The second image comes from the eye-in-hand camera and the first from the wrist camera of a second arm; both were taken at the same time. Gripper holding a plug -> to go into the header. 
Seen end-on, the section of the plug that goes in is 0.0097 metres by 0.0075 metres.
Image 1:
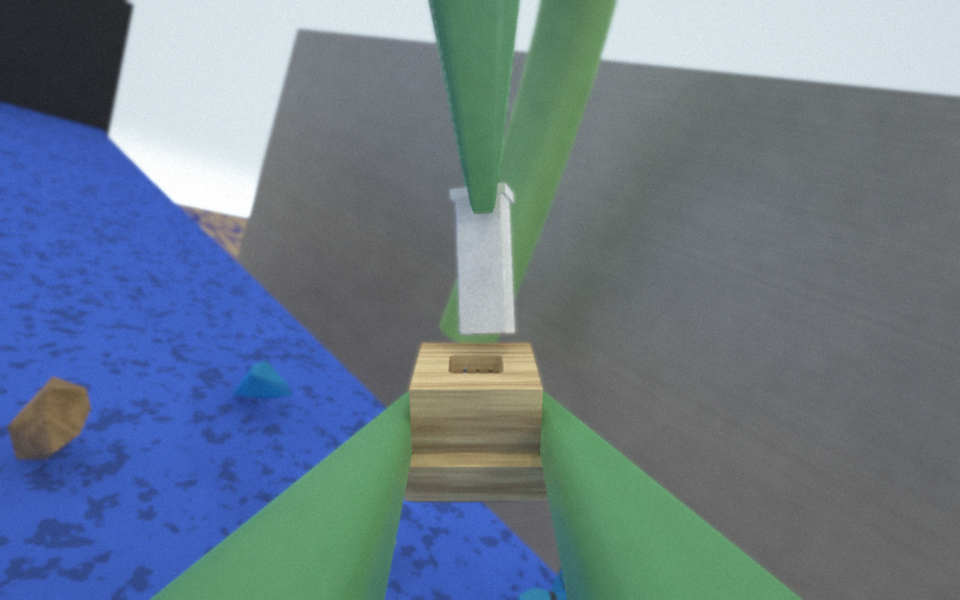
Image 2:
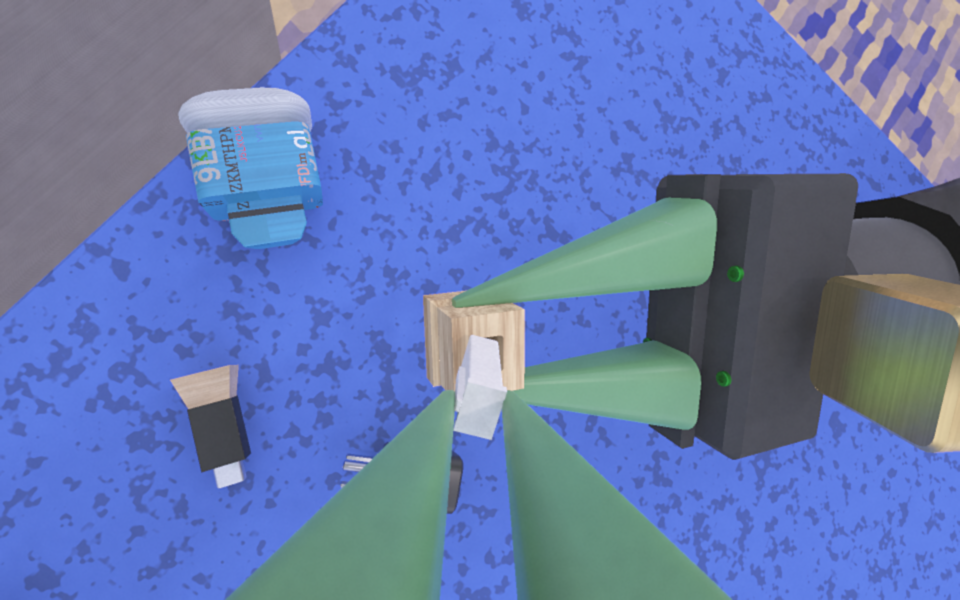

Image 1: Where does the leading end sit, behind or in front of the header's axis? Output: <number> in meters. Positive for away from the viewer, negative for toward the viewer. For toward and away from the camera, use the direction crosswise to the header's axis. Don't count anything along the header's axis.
0.005
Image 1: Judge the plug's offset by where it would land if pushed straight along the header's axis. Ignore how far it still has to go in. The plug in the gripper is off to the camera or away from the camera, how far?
Away from the camera, 5 mm.
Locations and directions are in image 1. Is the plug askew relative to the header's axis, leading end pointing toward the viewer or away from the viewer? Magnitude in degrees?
22° toward
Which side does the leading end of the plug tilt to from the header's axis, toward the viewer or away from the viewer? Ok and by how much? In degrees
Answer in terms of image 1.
22° toward
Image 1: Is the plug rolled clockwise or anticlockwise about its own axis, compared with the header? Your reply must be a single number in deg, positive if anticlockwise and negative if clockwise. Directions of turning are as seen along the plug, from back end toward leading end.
-16
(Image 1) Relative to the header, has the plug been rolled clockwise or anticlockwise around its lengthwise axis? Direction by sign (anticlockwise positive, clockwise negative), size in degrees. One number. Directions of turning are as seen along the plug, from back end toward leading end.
-16
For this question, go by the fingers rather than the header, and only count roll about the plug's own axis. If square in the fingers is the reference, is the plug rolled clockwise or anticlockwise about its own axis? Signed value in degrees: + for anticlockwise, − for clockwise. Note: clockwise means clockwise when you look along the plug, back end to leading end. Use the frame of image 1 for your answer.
-16
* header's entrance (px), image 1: (475, 363)
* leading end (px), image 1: (487, 334)
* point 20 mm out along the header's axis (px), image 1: (475, 263)
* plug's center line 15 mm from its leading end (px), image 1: (485, 260)
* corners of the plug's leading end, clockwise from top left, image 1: (458, 335), (507, 333), (515, 333), (470, 335)
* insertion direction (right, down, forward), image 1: [0.00, 0.95, 0.30]
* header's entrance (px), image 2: (489, 355)
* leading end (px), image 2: (479, 354)
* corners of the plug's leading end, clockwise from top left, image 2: (470, 333), (498, 341), (488, 374), (460, 367)
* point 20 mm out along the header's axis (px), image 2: (523, 383)
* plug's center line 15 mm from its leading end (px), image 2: (479, 380)
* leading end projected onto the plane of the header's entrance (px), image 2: (473, 349)
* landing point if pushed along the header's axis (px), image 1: (487, 354)
